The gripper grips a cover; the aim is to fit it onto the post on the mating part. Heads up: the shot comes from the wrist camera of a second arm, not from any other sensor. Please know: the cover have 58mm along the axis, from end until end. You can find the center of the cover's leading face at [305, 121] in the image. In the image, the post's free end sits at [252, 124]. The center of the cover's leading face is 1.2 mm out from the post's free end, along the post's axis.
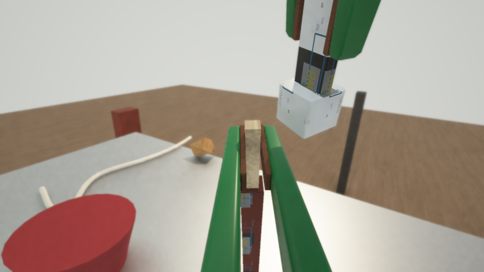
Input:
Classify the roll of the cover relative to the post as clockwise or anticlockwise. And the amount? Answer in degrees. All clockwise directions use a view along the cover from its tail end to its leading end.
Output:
Anticlockwise, 29°

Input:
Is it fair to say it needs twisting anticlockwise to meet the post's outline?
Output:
No

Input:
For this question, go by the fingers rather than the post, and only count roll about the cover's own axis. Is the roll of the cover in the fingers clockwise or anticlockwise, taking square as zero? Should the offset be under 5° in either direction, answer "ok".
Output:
Anticlockwise
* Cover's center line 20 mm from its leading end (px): [313, 75]
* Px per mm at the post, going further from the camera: 1.4
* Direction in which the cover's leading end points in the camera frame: [0.02, 0.79, 0.61]
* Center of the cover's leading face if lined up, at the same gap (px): [252, 122]
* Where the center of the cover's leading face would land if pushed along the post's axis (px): [305, 123]
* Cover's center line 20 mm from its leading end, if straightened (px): [313, 76]
